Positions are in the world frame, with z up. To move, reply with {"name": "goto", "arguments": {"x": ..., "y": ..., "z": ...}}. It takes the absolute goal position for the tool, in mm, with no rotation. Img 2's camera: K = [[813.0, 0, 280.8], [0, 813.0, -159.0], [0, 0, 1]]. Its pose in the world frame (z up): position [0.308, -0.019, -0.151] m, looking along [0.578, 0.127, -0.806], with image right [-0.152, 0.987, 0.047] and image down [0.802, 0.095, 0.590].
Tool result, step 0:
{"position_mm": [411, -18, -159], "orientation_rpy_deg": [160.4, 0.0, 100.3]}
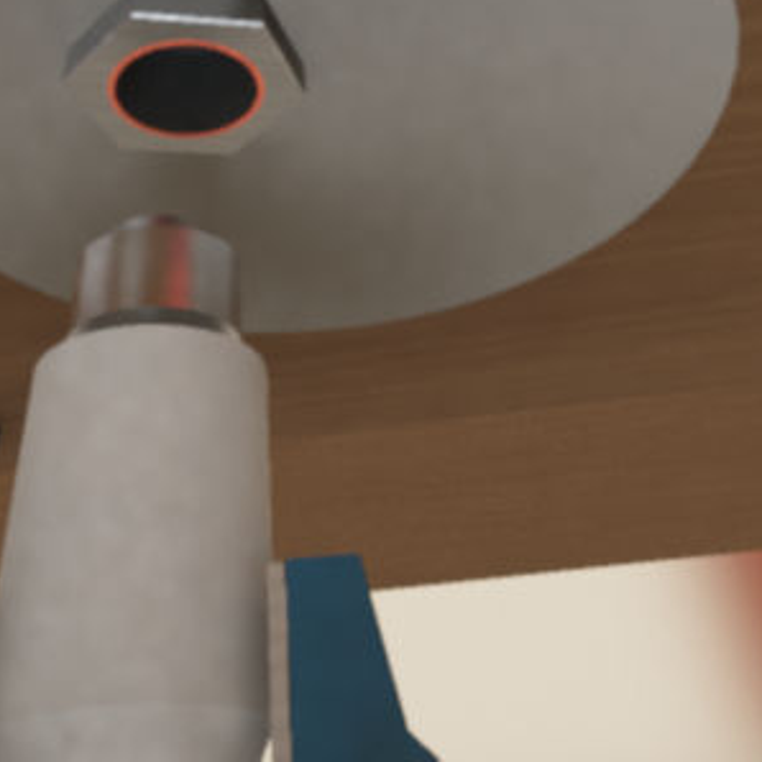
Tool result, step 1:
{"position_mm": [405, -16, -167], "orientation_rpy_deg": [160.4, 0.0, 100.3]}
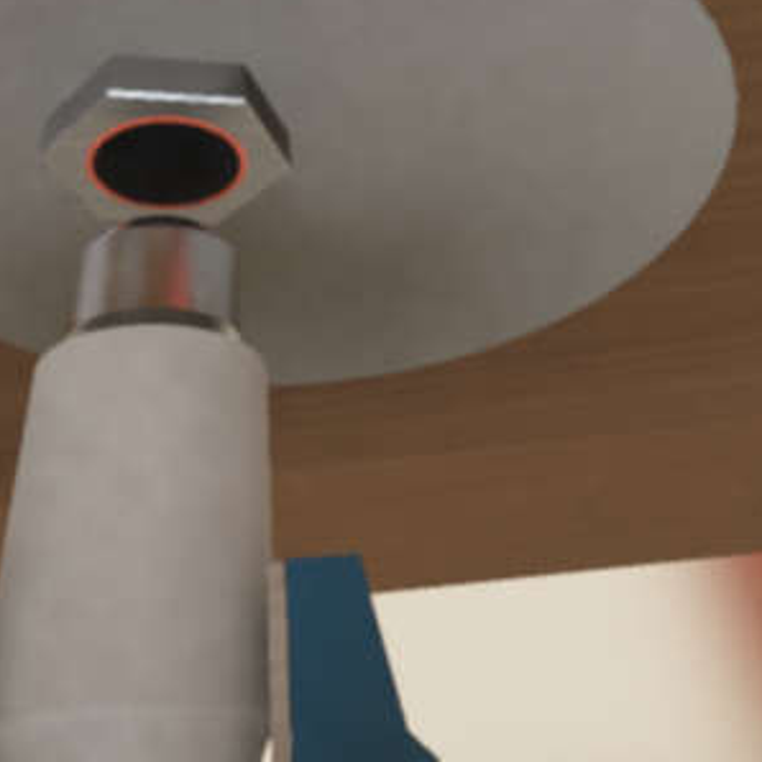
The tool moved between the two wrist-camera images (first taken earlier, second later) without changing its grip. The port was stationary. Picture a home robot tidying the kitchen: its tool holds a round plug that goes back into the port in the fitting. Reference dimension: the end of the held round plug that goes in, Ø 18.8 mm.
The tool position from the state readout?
[405, -16, -167]
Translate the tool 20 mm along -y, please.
{"name": "goto", "arguments": {"x": 405, "y": -36, "z": -167}}
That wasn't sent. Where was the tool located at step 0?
[411, -18, -159]
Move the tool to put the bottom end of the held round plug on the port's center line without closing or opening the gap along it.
{"name": "goto", "arguments": {"x": 405, "y": -16, "z": -167}}
